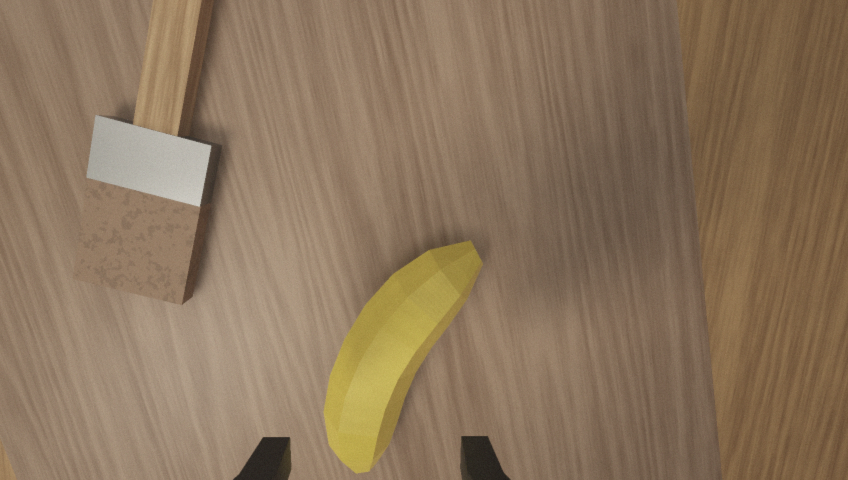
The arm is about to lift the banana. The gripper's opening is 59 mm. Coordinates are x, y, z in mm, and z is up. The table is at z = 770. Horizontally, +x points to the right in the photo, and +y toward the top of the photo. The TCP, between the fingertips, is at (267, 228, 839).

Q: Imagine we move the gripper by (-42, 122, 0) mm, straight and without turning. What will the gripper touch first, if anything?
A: Nothing

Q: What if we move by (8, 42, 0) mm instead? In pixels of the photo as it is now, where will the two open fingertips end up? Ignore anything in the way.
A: (308, 337) and (486, 337)

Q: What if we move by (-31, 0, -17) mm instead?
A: (218, 428) and (376, 427)

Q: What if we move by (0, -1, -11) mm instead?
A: (297, 438) and (457, 437)

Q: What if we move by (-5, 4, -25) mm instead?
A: (291, 406) and (442, 406)
